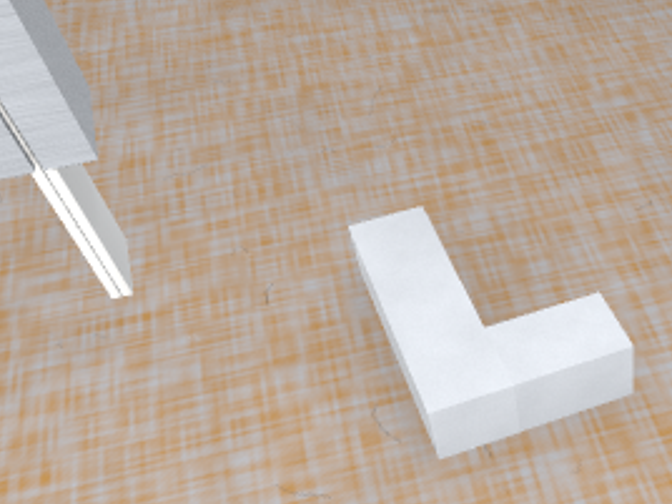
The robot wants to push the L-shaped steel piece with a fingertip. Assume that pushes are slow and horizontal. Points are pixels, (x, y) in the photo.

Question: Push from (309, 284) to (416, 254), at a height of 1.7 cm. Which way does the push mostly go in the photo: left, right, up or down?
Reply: right

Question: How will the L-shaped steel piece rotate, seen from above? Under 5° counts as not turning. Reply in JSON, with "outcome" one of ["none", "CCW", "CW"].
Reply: {"outcome": "CW"}
